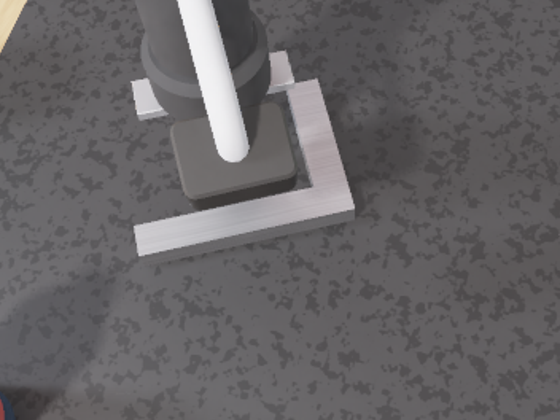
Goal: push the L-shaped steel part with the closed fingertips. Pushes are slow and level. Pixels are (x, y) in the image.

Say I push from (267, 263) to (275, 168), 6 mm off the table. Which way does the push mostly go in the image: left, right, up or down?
up

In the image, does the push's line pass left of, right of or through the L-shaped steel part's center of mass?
Through it

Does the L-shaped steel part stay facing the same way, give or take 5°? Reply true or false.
true
